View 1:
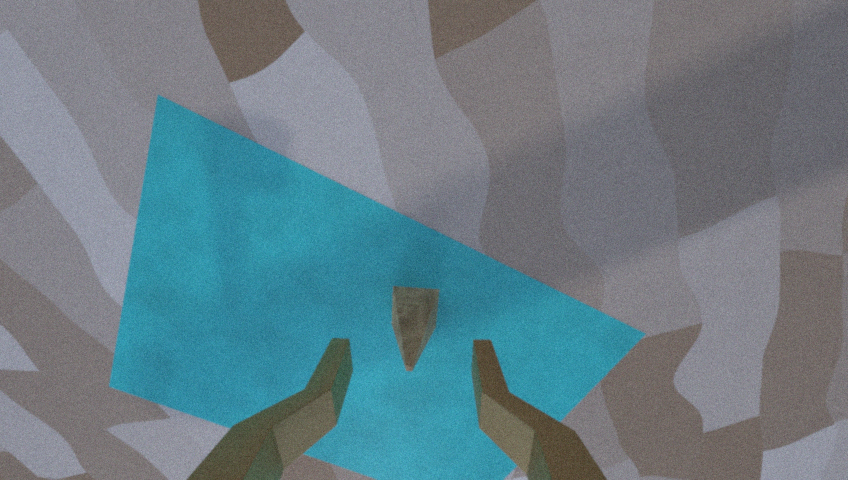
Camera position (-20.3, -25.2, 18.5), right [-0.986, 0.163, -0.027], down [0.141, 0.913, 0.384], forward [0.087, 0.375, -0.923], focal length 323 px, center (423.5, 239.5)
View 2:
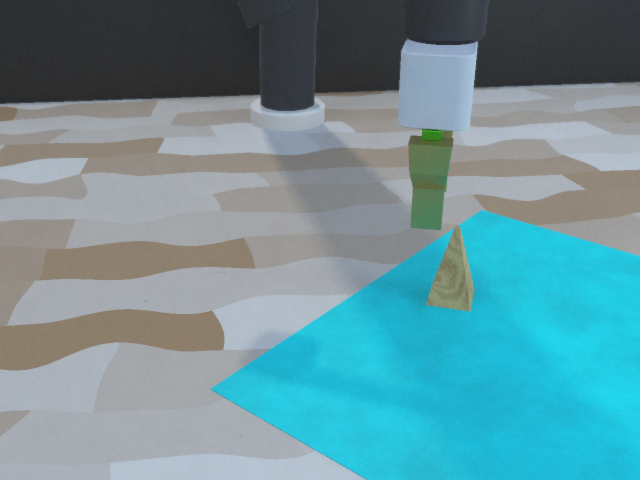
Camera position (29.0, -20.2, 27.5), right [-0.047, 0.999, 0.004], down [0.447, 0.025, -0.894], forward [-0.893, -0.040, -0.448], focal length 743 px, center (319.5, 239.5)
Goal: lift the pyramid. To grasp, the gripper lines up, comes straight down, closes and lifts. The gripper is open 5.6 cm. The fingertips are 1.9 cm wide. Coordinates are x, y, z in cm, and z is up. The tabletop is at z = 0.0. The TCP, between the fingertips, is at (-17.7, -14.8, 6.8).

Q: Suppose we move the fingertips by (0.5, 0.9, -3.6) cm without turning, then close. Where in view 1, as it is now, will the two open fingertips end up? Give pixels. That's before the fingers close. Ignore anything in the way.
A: (360, 323) and (457, 324)

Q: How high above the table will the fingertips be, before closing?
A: 3.2 cm

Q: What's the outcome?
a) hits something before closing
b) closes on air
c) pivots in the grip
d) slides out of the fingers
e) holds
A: e

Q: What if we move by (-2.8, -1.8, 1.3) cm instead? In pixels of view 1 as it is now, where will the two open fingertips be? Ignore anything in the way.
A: (400, 335) and (542, 336)
